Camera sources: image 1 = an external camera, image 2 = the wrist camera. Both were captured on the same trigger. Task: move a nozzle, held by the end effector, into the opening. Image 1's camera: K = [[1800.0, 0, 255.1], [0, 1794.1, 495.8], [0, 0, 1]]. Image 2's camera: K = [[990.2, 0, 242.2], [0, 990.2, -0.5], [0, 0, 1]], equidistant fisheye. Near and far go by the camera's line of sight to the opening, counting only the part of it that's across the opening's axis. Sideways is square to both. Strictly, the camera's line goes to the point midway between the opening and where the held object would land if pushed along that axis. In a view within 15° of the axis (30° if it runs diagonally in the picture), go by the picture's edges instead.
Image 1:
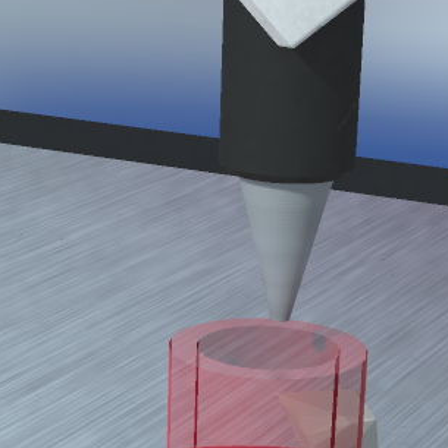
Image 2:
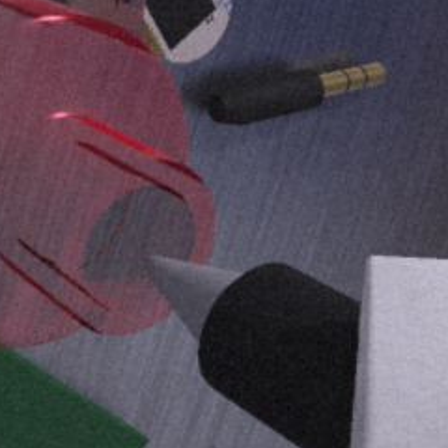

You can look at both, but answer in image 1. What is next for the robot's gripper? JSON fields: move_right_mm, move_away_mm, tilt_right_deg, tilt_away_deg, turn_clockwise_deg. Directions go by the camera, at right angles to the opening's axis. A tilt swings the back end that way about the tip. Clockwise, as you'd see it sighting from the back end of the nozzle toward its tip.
{"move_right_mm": -1.2, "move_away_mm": 0.1, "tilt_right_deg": 0, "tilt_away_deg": 0, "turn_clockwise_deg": 0}
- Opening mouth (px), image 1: x=268, y=347
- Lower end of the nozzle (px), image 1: x=279, y=319
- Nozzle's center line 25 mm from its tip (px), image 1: x=289, y=108
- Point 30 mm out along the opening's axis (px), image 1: x=279, y=95
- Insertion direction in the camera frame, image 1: [-0.04, 0.92, 0.38]
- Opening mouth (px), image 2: x=140, y=250
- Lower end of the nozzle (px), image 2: x=150, y=263
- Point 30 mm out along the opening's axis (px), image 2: x=312, y=354
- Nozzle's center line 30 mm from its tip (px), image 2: x=329, y=374
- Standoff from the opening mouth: 3.6 mm
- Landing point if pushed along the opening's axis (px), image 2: x=132, y=252
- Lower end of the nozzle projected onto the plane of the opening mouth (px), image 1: x=278, y=347
